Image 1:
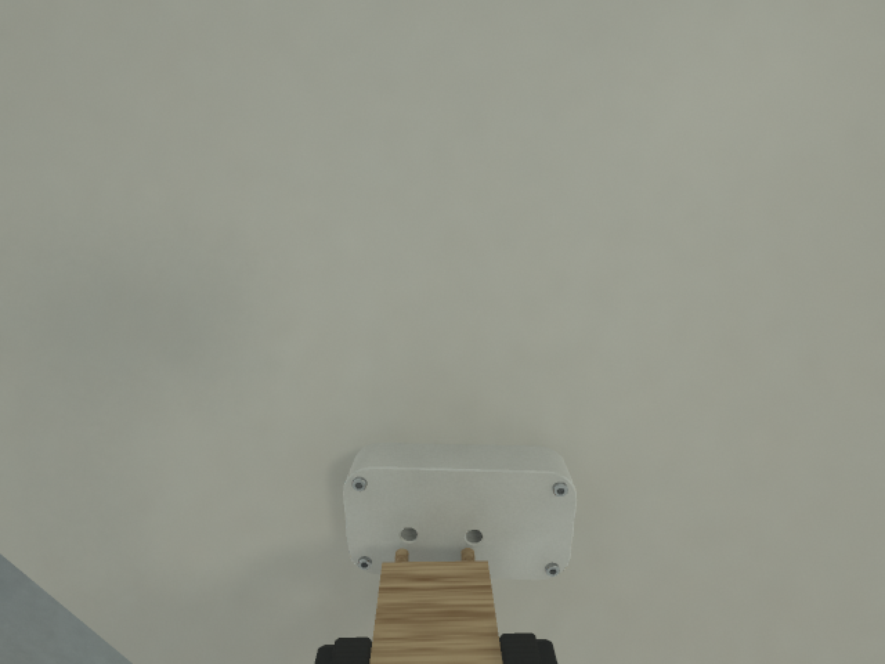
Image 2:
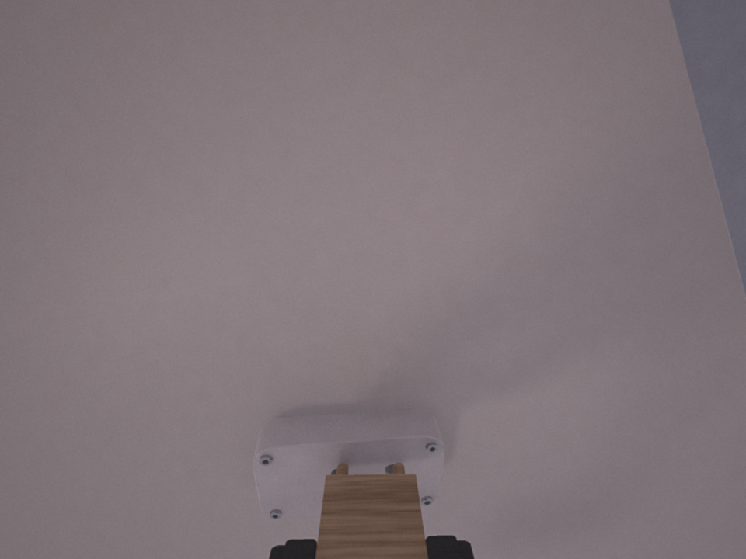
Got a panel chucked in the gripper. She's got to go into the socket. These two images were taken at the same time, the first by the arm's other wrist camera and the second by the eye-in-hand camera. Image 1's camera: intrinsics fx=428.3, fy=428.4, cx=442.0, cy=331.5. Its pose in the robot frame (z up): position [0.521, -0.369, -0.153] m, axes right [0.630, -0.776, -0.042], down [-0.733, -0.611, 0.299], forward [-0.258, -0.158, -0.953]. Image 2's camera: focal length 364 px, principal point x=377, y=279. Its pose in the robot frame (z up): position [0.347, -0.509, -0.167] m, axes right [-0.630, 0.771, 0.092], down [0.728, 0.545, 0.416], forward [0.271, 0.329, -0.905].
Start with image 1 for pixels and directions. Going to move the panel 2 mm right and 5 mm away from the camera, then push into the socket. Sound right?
No. That move goes the wrong way. Swing the panel's back end 4 deg left and 3 deg towards the camera, pivoting on its tip. Move the panel 2 mm right and 5 mm towards the camera. Then slide it straight in.
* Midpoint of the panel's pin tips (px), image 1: x=434, y=551
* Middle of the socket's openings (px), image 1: x=441, y=536
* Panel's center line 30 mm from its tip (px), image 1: x=435, y=653
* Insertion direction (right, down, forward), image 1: [0.04, -0.30, 0.95]
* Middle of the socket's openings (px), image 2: x=365, y=472
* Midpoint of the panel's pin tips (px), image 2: x=370, y=465
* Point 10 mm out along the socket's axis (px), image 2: x=367, y=497
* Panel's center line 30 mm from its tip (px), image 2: x=371, y=552
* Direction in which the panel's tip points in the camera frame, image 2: [-0.02, -0.36, 0.93]
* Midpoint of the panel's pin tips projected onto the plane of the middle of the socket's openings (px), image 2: x=370, y=463
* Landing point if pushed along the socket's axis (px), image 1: x=435, y=548

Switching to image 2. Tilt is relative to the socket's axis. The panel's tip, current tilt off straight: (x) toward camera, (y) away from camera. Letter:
y

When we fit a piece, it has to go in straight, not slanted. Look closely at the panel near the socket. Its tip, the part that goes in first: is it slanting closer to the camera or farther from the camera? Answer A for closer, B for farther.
B
